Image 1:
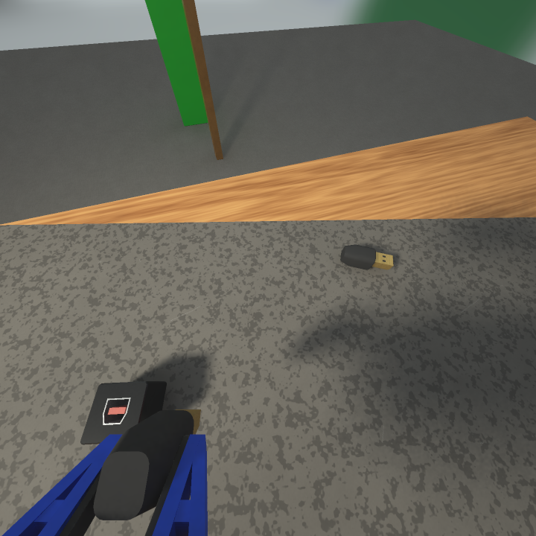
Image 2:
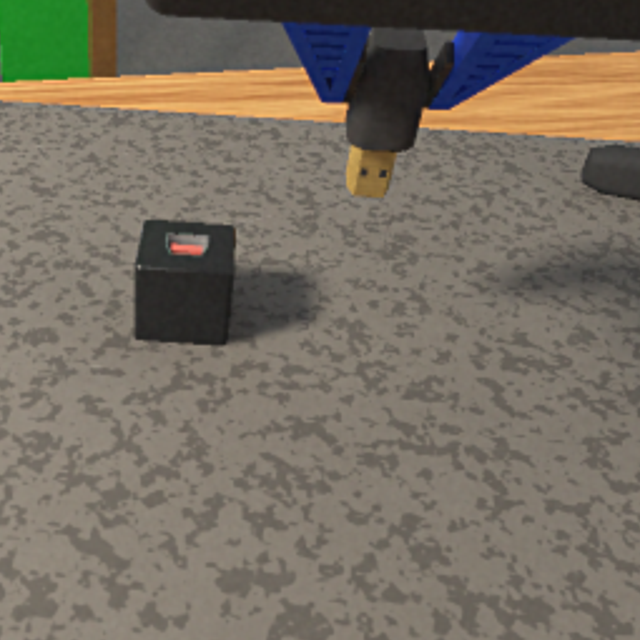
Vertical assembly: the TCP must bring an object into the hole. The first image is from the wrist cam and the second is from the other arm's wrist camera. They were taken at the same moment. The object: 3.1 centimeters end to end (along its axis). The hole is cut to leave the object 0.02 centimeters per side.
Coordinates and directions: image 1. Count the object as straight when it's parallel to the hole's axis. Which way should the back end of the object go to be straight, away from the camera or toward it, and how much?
Toward the camera, 3 degrees.

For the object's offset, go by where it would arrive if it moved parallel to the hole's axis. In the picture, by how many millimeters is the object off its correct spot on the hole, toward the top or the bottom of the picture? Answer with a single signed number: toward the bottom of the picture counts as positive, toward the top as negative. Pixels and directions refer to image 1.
+9.8 mm

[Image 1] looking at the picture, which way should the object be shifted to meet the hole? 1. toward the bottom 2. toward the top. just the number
2

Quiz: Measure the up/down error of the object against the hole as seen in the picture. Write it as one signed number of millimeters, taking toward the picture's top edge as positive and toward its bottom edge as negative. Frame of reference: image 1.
-9.8 mm

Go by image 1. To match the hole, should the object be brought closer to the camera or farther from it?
Farther

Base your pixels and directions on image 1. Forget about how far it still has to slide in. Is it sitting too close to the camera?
Yes

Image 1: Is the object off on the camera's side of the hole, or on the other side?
the camera's side

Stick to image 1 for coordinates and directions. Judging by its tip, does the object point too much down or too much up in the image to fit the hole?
up

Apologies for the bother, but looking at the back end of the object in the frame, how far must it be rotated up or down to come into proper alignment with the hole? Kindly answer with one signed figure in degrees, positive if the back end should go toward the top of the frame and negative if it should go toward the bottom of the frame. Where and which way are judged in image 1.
+8°

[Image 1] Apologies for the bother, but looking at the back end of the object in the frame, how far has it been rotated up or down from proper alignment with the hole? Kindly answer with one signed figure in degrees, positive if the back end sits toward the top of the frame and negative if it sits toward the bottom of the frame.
-8°
